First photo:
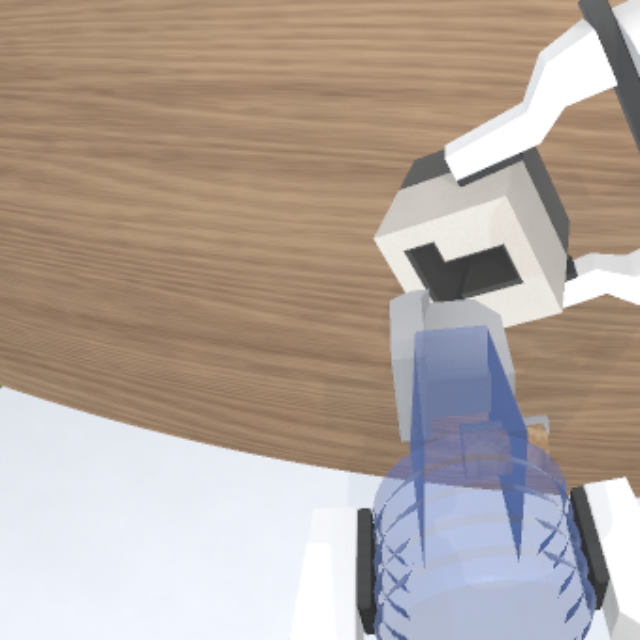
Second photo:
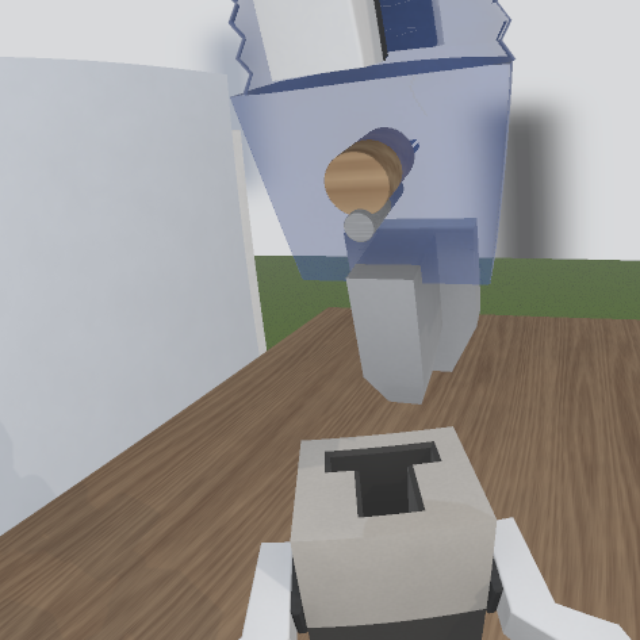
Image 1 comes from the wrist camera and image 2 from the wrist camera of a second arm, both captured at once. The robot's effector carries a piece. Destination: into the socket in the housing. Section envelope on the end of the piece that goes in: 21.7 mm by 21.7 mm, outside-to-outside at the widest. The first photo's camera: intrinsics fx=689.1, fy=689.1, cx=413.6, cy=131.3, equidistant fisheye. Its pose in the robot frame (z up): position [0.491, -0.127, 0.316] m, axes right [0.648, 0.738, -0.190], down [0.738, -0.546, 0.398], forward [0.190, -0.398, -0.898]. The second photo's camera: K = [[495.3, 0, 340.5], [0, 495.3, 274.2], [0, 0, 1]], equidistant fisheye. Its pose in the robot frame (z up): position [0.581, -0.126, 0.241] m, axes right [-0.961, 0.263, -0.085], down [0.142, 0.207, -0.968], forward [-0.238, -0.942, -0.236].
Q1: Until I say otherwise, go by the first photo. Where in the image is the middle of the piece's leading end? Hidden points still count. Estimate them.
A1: (444, 312)
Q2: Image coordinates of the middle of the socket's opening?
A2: (468, 276)
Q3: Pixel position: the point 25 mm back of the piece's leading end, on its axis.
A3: (454, 392)
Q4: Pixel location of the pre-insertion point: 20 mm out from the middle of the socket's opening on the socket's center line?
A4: (453, 329)
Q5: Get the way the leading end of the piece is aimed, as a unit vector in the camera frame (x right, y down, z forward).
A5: [-0.05, -0.38, 0.92]
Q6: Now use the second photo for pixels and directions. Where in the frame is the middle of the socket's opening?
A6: (385, 477)
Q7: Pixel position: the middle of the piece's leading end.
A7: (414, 379)
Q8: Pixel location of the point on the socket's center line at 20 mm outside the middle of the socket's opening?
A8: (380, 387)
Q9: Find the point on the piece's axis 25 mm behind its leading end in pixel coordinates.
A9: (399, 253)
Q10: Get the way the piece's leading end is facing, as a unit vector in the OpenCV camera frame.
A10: [0.16, 0.88, 0.44]
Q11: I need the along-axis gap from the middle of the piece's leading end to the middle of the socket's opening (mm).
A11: 21.5
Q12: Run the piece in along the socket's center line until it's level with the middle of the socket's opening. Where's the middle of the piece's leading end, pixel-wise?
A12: (416, 477)
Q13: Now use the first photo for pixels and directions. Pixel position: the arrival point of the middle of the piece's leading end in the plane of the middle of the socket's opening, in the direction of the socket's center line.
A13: (461, 256)
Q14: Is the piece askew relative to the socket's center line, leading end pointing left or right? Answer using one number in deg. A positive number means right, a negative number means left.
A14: -15
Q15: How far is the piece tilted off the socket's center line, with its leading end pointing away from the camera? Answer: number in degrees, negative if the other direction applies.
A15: 6
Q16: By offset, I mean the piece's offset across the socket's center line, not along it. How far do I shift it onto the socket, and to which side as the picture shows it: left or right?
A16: 3.0 mm to the right
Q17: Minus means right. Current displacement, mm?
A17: 3.0 mm
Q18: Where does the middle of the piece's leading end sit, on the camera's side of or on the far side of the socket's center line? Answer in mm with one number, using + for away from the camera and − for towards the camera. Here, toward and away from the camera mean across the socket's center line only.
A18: -5.4
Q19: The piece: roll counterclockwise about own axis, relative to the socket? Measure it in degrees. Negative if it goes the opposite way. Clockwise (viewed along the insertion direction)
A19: -23
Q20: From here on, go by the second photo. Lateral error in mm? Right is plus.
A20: 6.2 mm
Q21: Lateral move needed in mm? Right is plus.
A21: -6.2 mm
